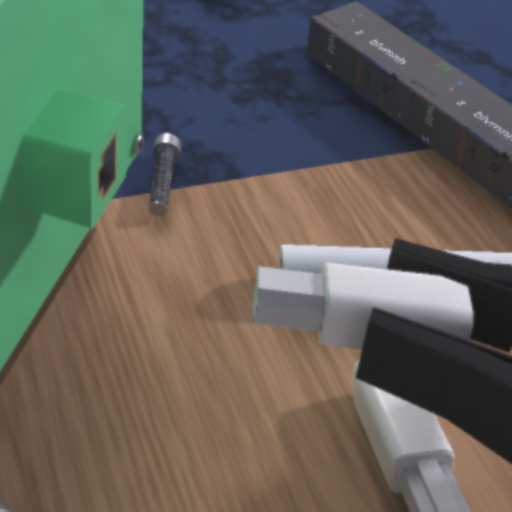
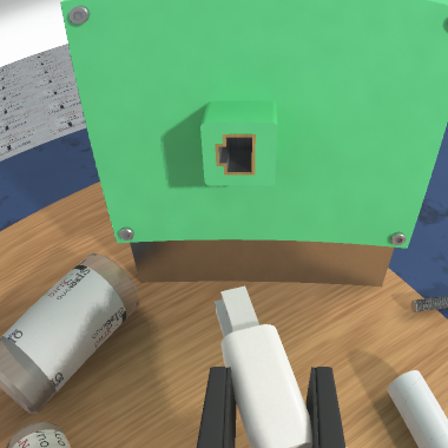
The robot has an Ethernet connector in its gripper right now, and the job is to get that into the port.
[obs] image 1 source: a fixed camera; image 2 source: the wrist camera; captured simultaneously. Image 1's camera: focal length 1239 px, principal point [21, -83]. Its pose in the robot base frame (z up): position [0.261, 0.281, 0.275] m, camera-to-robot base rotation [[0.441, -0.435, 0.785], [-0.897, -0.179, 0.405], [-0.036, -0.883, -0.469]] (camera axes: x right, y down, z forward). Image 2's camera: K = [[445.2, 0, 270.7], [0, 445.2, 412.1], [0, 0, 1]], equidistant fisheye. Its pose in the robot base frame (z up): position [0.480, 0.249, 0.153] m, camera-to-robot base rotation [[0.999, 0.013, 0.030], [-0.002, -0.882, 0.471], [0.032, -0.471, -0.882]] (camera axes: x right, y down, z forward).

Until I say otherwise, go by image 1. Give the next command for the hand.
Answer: Tilt the Ethernet connector's back end 10° down in the image and 15° closer to the camera, pivoting on its tip. Shift the Ethernet connector 18.6 mm up in the image and 17.5 mm closer to the camera. Then slide it straight in.
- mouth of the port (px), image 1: [109, 166]
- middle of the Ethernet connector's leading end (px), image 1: [255, 294]
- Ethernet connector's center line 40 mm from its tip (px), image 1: [433, 316]
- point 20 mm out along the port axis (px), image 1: [190, 189]
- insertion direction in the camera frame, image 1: [-0.90, -0.18, 0.40]
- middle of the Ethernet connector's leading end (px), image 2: [234, 301]
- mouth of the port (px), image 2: [239, 155]
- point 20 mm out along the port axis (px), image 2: [235, 190]
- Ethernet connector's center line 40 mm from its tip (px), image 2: [278, 430]
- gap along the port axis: 36.7 mm
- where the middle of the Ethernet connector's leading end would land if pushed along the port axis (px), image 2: [239, 221]
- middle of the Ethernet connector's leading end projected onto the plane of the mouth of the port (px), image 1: [109, 249]
